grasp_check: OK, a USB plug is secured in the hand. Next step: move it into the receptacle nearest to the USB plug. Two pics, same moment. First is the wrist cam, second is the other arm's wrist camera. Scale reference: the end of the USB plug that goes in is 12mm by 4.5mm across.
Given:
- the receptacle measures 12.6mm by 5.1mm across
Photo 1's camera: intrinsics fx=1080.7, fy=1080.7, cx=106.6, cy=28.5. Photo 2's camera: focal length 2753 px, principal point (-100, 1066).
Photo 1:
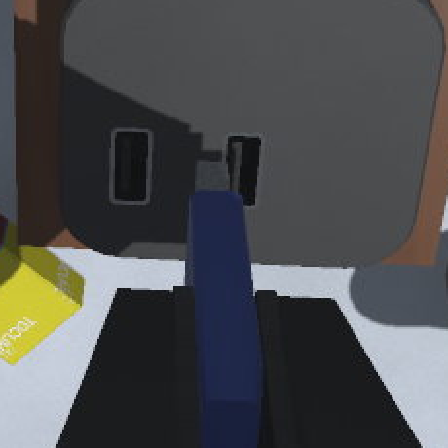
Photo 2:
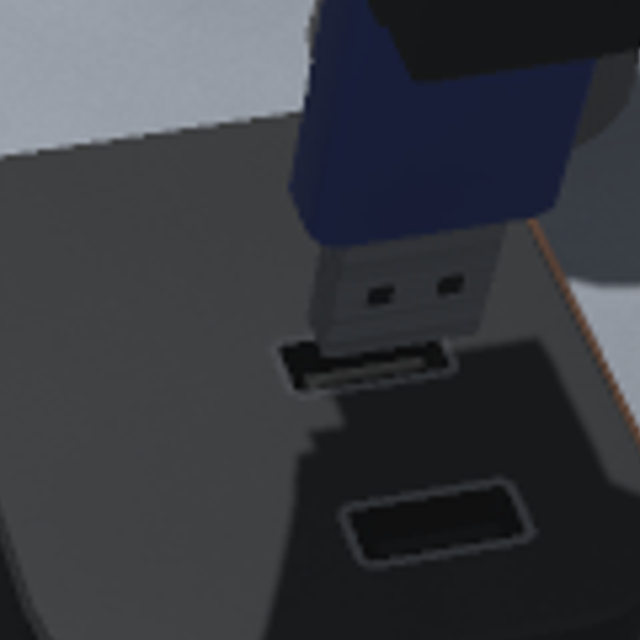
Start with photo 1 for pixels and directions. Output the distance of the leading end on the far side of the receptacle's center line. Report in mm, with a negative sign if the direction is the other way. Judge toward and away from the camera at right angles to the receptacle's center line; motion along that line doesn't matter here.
-1.9

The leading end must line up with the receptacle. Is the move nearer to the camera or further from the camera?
Further

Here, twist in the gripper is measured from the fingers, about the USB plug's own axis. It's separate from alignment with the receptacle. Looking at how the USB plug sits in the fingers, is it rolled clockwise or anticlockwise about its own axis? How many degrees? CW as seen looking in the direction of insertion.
0°

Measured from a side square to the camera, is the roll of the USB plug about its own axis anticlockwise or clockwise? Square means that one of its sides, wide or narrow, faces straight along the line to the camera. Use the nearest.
Clockwise

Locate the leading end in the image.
(209, 194)

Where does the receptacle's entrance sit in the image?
(241, 171)

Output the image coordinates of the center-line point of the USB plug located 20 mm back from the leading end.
(215, 280)

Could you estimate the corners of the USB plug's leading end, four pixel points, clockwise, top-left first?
(196, 159), (227, 161), (221, 229), (191, 227)

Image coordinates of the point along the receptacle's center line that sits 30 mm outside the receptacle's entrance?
(256, 296)

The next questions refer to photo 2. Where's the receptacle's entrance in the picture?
(363, 357)

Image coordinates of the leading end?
(391, 327)

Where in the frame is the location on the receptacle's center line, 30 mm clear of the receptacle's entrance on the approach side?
(436, 34)

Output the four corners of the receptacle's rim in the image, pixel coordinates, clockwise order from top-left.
(276, 346), (430, 321), (451, 368), (296, 393)

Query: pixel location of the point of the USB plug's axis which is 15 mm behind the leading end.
(429, 166)

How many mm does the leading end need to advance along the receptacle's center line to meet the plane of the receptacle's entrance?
8.6 mm

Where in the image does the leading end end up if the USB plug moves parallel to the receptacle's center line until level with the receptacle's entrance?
(372, 410)

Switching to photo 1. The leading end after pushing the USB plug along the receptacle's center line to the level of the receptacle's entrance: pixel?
(207, 164)
